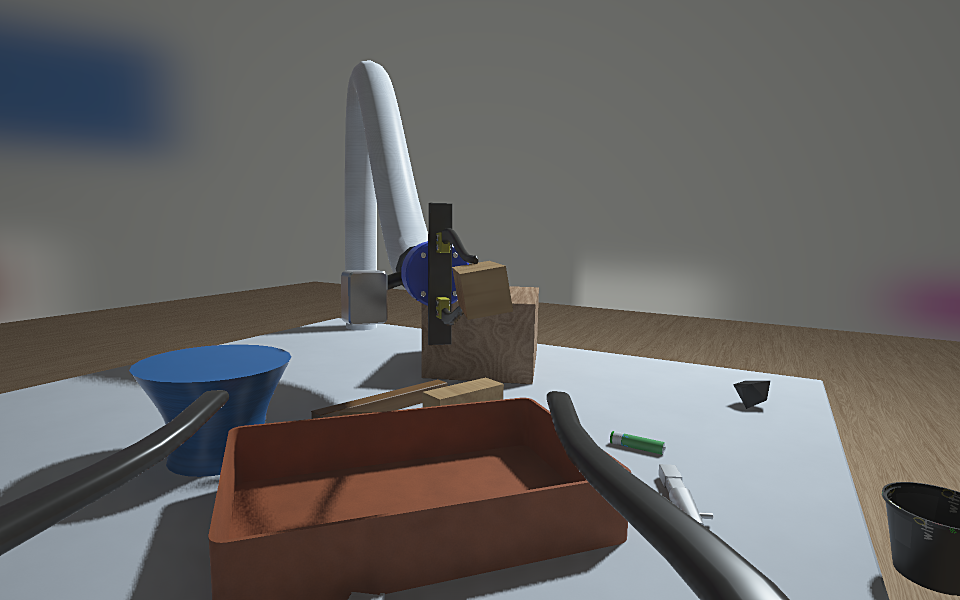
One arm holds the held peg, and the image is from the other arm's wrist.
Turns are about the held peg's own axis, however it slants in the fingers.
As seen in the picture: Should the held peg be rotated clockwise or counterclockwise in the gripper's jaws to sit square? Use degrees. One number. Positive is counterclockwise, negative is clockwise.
-10

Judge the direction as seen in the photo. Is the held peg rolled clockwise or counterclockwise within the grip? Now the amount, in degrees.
10° counterclockwise
